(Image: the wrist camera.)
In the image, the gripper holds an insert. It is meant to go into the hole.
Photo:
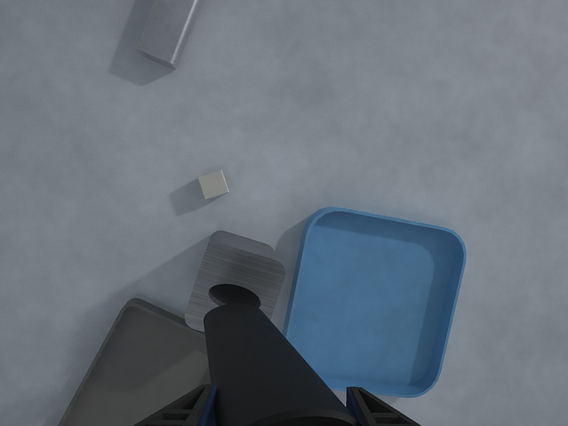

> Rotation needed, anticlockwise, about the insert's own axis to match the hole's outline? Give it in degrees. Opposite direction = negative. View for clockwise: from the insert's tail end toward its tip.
-17
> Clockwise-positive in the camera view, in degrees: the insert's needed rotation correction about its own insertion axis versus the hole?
17°
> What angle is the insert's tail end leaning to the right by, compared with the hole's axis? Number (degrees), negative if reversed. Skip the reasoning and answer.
6
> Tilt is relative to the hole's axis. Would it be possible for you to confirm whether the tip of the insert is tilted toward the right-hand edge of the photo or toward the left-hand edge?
It is tilted toward the left-hand edge.
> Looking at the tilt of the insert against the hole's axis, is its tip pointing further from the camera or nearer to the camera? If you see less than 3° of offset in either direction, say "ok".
Further
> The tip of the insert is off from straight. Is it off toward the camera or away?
away
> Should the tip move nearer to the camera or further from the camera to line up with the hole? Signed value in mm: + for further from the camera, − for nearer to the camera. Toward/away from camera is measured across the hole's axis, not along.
-3
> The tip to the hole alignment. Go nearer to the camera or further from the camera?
Nearer
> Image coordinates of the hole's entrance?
[234, 298]
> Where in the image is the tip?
[234, 317]
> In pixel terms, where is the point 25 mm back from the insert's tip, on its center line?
[239, 329]
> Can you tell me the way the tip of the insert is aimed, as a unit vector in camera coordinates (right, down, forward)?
[-0.25, 0.05, 0.97]
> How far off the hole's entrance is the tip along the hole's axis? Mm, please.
27 mm
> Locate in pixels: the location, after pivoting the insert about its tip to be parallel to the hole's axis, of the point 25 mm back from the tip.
[234, 336]
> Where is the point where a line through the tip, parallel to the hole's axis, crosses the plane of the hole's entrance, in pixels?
[233, 302]
